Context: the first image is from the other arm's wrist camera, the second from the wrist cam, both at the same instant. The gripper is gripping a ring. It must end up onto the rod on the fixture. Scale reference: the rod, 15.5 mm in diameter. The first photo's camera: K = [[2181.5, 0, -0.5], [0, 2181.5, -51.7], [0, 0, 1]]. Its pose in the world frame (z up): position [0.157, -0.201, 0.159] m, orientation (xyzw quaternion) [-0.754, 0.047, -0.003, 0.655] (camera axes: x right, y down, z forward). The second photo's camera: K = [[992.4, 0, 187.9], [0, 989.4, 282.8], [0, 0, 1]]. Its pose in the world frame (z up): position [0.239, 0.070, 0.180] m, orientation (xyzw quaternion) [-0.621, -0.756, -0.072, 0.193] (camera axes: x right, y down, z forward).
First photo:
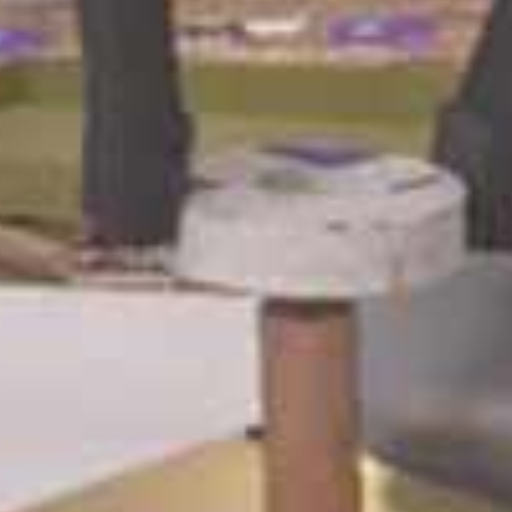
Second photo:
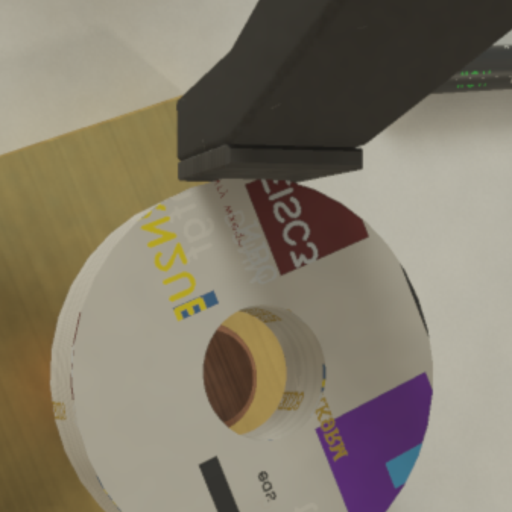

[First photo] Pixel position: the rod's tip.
(305, 299)
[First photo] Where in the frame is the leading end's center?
(304, 250)
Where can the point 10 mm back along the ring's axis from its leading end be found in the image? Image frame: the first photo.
(305, 187)
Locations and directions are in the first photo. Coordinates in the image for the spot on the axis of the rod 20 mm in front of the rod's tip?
(301, 173)
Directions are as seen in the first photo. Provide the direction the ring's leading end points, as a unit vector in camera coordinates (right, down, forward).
[0.01, 0.99, 0.15]
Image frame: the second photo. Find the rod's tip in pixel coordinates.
(210, 376)
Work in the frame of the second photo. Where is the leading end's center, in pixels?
(230, 372)
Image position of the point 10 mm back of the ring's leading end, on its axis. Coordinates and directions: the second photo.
(263, 372)
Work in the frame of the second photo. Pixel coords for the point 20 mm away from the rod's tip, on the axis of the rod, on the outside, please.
(277, 369)
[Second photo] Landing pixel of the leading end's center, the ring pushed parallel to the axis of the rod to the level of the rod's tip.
(205, 375)
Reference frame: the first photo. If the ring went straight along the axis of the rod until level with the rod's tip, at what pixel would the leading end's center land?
(306, 300)
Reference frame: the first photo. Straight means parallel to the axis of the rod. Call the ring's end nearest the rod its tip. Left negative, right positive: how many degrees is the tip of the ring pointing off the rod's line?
-3°
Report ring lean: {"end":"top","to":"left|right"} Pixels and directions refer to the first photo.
{"end":"top","to":"right"}
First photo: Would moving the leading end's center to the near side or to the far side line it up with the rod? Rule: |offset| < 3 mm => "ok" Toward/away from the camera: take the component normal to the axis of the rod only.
ok
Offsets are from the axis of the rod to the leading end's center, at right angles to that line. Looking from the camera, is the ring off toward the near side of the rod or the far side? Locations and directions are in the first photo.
Near side
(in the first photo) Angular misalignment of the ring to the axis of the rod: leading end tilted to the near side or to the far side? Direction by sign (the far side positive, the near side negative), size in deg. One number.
0
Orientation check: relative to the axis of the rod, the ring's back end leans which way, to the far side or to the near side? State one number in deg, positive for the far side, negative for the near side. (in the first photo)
0
